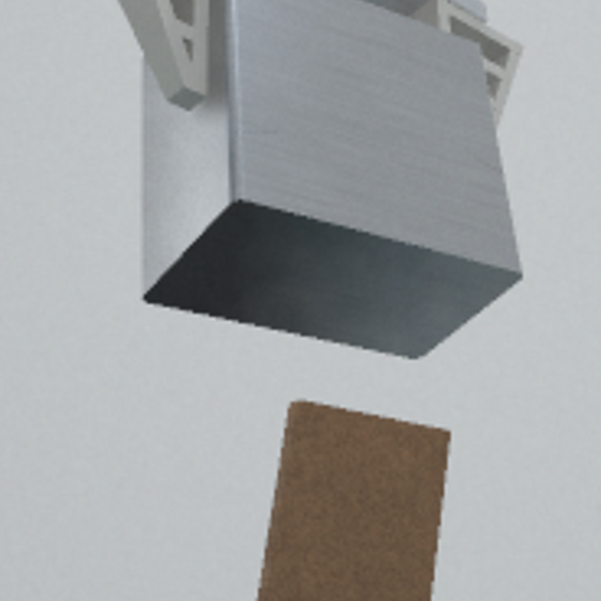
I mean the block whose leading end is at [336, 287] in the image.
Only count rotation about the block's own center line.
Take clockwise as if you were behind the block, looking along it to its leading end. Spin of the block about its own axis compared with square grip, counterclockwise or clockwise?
clockwise
